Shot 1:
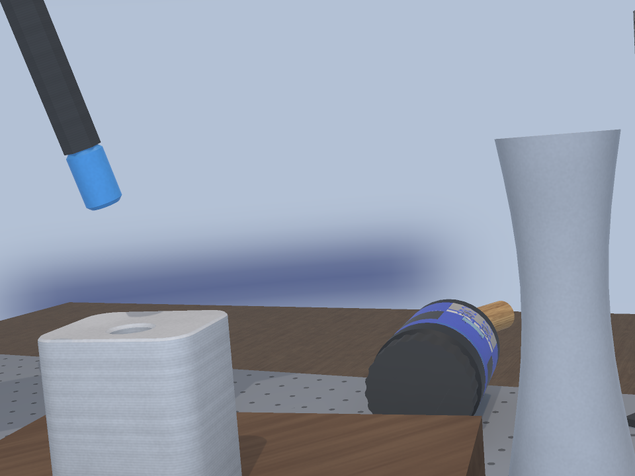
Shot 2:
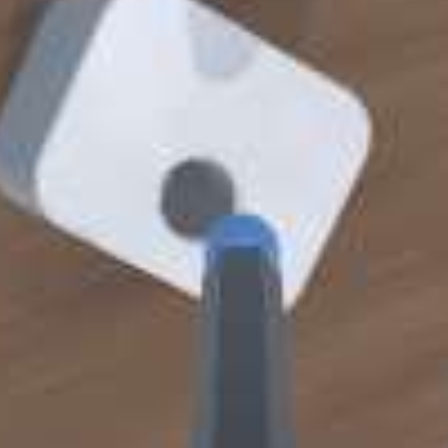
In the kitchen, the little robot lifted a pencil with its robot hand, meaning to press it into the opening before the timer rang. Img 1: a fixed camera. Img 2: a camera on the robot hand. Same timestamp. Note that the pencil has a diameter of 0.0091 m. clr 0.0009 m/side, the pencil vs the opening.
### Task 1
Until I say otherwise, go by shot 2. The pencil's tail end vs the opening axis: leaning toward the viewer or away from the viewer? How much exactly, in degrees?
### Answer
toward, 12°

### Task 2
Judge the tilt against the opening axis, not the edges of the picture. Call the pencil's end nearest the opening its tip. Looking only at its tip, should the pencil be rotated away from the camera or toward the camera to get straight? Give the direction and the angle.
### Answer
Toward the camera, 12°

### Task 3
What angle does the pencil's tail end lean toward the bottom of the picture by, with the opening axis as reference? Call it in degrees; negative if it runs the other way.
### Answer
13

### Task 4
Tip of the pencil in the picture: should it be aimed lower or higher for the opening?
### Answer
lower
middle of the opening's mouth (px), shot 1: (130, 328)
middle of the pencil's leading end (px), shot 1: (105, 204)
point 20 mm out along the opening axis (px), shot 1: (122, 250)
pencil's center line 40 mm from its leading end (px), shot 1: (40, 46)
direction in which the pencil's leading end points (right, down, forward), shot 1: [0.31, 0.91, 0.27]
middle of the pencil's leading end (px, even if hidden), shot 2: (242, 248)
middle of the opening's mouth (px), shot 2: (200, 199)
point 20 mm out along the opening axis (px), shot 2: (238, 213)
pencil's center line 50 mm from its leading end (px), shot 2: (242, 377)
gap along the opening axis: 31.8 mm
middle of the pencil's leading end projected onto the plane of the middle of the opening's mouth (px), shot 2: (180, 223)
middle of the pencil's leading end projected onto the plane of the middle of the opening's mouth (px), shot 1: (118, 332)
